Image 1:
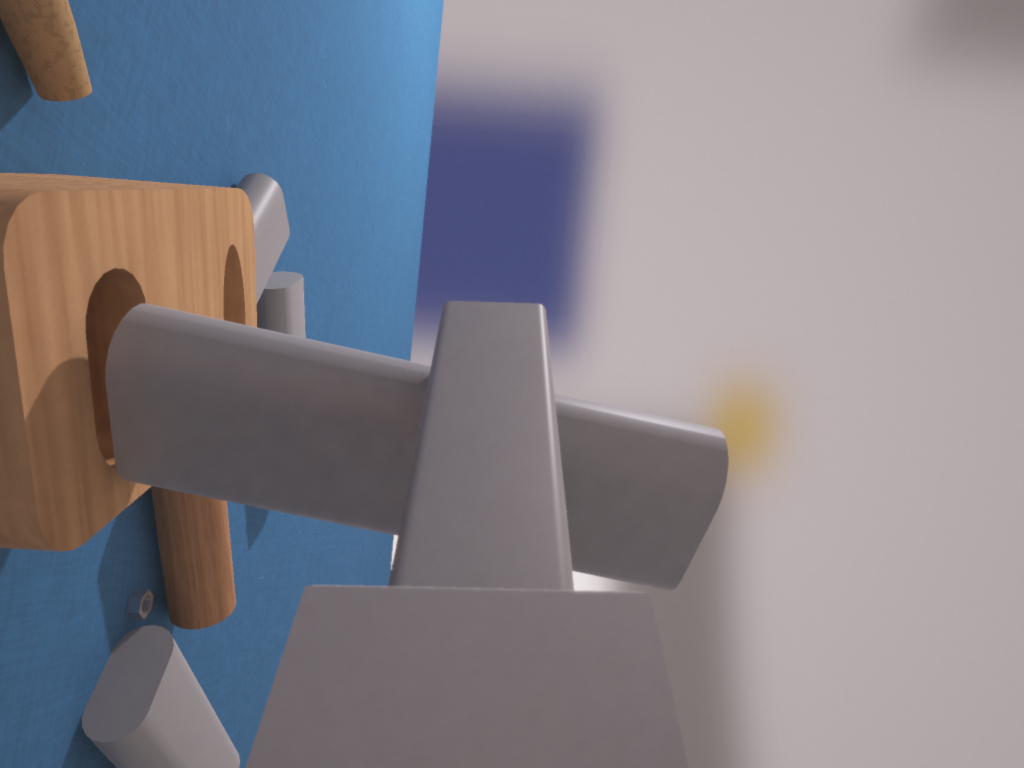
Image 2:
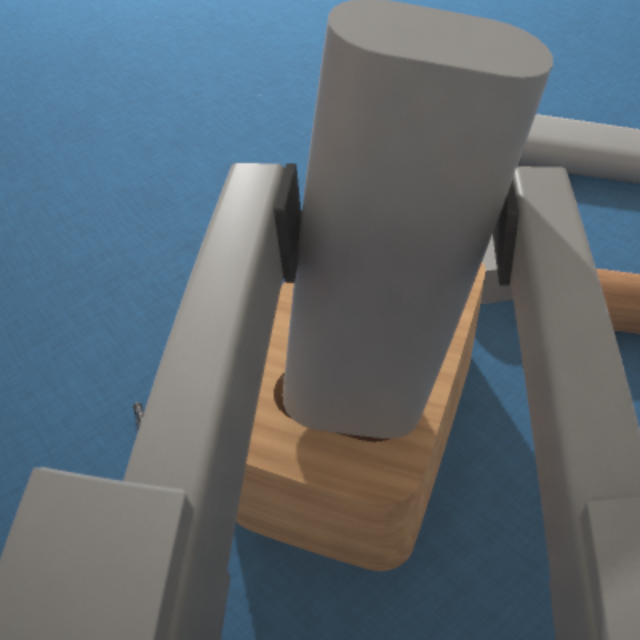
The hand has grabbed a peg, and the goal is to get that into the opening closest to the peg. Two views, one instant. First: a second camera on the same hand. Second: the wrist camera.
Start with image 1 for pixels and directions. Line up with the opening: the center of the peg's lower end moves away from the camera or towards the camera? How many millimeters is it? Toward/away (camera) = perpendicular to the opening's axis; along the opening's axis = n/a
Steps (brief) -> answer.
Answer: Image 1: leading end at (139, 395), opening at (123, 370)
Image 2: leading end at (352, 403), opening at (341, 400)
Let g be the gap along the axis, d the offset away from image 1's camera, and s the offset downward in image 1
s ≈ 5.1 mm
In image 1 it looks 3.3 mm out along the axis: 0.88 g + 0.47 d - 0.01 s = 3.3
In image 2 it looks 3.1 mm across the axis (right is positive): 0.65 d + 0.76 s = 3.1
Solving: g = 4.4 mm, d = -1.2 mm
Answer: away, 1.2 mm
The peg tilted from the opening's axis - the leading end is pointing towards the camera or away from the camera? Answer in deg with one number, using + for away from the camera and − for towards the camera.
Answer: -2
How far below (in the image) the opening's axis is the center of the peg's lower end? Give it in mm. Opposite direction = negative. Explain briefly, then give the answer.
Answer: Leading end at (139, 395), opening at (123, 370)
Gap along the axis ≈ 4.4 mm
Pushed straight in, it lands at (118, 393)
Its miss has a component of 23.7 px down in the image
Scale that way ≈ 4.68 px/mm
Offset = 23.7 / 4.68 = 5.1 mm
Answer: +5.1
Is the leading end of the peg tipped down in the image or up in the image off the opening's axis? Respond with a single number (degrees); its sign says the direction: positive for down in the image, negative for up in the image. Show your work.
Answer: Leading end at (139, 395)
50 mm back along its center line: (370, 444)
If it were straight, that would be at (374, 411)
The difference has a component of 33.5 px down in the image
At about 4.63 px/mm, that's 33.5 / 4.63 = 7.2 mm
Its rear end leans asin(7.2 / 50) = 8° that way, so its leading end points up in the image
Answer: -8
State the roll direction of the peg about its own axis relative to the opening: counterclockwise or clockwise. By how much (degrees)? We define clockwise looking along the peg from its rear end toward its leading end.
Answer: counterclockwise, 15°
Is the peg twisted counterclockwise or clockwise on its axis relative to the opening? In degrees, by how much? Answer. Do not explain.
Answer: counterclockwise, 15°
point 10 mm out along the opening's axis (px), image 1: (170, 373)
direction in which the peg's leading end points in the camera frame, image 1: [-0.97, -0.21, -0.06]
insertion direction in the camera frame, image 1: [-1.00, -0.07, -0.03]
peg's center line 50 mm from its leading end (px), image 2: (378, 298)
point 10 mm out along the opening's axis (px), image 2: (341, 381)
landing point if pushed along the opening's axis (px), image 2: (352, 411)
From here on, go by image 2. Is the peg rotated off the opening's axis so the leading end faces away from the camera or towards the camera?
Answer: away
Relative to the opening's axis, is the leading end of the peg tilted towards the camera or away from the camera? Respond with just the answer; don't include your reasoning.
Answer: away
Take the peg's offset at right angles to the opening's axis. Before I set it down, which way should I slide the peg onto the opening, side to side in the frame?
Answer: Left
